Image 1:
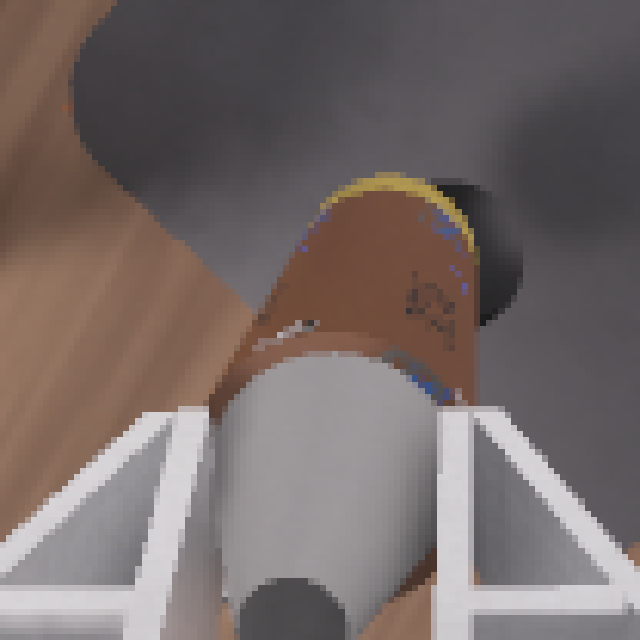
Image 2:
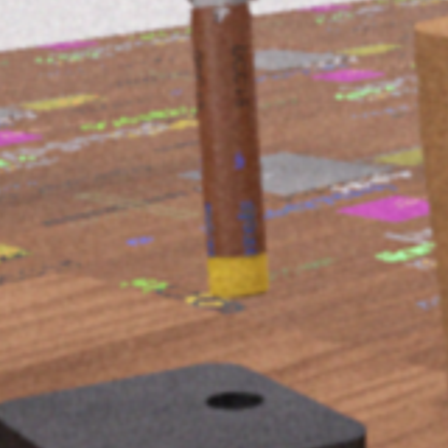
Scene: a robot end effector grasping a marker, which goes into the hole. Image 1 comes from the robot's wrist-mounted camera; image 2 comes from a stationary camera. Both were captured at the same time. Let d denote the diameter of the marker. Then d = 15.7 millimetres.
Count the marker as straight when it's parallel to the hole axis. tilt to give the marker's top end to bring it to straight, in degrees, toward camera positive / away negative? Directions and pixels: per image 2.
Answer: +7°
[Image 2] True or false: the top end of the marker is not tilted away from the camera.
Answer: False
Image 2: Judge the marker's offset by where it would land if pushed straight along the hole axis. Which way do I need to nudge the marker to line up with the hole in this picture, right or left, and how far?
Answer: Left, 1.9 mm
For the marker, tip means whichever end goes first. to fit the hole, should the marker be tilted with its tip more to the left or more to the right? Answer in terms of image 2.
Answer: left
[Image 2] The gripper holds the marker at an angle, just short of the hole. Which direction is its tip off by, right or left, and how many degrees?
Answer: Right, 3 degrees
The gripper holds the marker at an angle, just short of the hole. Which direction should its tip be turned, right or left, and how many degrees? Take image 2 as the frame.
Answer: Left, 3 degrees
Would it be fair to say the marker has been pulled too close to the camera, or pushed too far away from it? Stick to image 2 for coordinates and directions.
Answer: pulled
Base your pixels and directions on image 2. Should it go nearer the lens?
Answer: No
